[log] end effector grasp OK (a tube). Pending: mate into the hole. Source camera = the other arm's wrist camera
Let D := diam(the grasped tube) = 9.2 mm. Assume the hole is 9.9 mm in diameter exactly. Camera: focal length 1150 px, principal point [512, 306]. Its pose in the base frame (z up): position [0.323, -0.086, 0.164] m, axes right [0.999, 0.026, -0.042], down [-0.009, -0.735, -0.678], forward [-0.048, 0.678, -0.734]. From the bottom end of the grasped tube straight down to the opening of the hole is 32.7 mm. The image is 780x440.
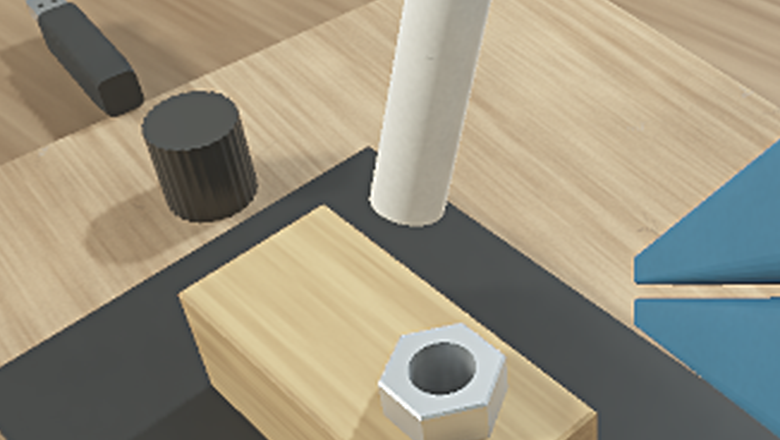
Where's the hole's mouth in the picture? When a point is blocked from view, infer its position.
[442, 368]

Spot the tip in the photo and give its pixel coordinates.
[407, 203]

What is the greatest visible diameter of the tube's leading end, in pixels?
75 px

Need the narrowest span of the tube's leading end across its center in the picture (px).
41 px

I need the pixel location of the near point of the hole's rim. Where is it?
[445, 394]

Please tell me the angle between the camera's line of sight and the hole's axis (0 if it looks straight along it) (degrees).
40.1 deg

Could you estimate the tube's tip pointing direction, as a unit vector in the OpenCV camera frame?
[-0.22, 0.77, 0.60]

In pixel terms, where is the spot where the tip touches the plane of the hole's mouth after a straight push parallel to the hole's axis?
[432, 372]

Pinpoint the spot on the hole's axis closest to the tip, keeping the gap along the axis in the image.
[419, 198]

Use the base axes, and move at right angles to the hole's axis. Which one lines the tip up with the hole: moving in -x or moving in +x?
+x

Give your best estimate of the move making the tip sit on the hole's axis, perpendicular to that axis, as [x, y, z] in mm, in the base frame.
[1.4, 0.9, 0.0]

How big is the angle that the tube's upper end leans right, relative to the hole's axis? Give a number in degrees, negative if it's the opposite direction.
16.2

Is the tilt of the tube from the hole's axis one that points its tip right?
No

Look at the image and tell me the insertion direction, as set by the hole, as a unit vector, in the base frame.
[0.00, 0.00, -1.00]

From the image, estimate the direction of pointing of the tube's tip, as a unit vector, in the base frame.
[-0.25, -0.16, -0.95]

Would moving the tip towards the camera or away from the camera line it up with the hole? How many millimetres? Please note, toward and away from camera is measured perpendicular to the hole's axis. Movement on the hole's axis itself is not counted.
Away, 1 mm

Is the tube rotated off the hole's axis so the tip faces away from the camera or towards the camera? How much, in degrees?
Towards, 7.0 deg

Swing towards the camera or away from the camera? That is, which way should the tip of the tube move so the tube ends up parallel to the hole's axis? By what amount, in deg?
Away, 7.0 deg

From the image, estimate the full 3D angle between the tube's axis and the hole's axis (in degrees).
17.6 deg
